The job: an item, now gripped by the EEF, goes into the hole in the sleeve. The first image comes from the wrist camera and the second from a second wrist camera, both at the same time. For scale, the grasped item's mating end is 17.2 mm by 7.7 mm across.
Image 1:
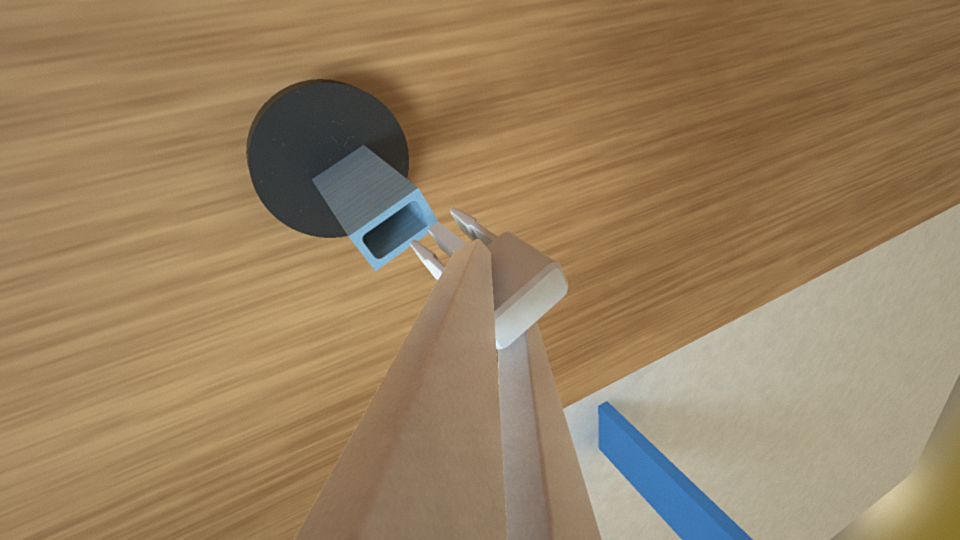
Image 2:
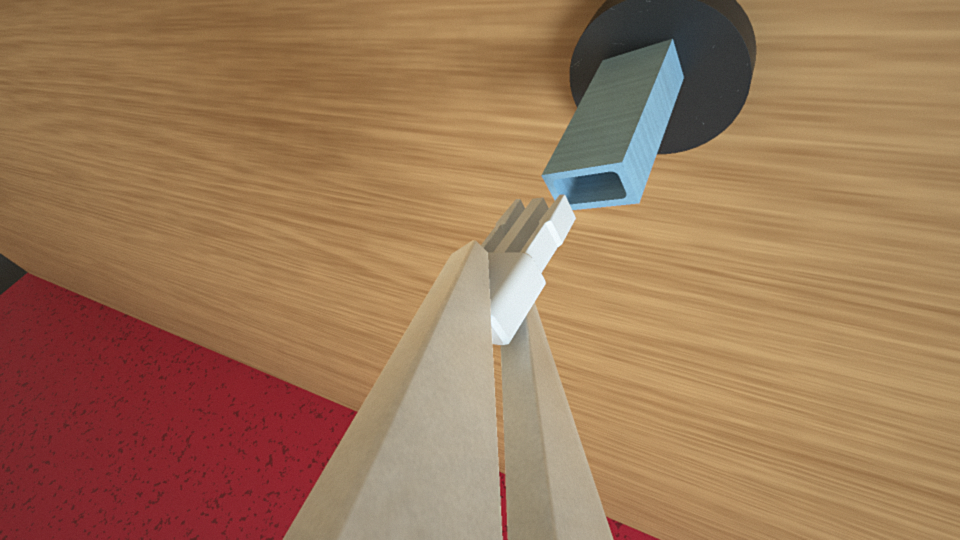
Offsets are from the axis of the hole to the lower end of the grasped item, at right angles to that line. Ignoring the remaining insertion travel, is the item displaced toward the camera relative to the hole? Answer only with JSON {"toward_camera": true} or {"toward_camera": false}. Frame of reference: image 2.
{"toward_camera": false}
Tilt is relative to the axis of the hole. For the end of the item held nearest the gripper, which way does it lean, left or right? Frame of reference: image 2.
left
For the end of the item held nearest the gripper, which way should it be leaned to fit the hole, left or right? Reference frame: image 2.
right
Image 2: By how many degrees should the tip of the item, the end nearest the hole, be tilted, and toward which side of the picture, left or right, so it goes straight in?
6° to the left
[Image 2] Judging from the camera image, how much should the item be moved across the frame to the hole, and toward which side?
8 mm toward the right
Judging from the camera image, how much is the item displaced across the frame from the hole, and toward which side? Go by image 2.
8 mm toward the left
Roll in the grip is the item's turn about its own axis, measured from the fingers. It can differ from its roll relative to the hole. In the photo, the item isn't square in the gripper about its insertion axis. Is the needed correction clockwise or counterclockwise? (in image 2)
Counterclockwise
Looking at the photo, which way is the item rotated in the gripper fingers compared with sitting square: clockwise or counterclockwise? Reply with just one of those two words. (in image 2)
clockwise
